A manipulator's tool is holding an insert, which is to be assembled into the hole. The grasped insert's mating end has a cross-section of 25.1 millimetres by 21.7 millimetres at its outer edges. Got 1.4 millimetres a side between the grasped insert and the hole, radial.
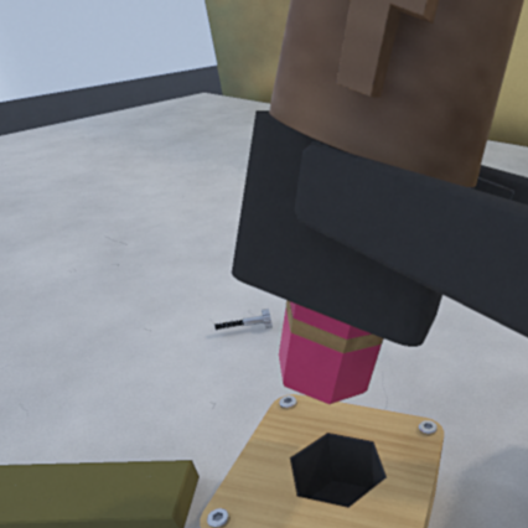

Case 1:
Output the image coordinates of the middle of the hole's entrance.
[337, 467]
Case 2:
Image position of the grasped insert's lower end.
[321, 376]
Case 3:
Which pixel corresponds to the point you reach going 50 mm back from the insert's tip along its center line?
[371, 161]
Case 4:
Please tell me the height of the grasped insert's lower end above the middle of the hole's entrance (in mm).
26 mm
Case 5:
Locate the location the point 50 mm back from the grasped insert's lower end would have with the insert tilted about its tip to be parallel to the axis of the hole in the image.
[297, 156]
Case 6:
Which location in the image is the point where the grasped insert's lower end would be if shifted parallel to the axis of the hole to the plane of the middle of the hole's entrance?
[329, 444]
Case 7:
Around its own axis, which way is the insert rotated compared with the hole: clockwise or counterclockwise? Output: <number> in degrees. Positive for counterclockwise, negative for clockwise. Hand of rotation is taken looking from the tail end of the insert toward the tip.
-2.2
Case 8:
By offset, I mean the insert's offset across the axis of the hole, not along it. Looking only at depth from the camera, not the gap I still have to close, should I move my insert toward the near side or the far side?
Toward the near side.
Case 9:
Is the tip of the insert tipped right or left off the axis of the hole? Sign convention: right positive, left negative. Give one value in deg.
-16.0
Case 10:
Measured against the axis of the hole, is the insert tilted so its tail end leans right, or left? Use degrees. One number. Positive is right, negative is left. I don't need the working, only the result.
+16.0
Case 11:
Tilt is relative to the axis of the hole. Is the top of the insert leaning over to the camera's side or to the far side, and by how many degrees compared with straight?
To the far side, 3.7 degrees.
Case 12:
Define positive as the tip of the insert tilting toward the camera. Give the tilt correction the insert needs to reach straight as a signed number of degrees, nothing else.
-3.7
